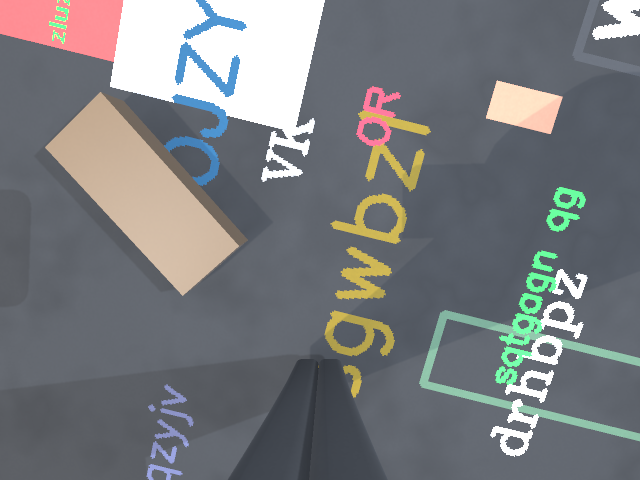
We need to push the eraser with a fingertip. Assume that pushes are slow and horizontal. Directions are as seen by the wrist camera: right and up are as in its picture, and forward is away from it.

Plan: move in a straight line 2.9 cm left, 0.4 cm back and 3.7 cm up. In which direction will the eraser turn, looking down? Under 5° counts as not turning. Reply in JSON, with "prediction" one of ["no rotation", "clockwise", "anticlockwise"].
{"prediction": "no rotation"}

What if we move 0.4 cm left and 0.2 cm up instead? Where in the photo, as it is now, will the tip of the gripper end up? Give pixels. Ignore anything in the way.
(305, 368)

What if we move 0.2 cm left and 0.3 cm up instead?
(311, 364)

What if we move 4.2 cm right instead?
(460, 376)
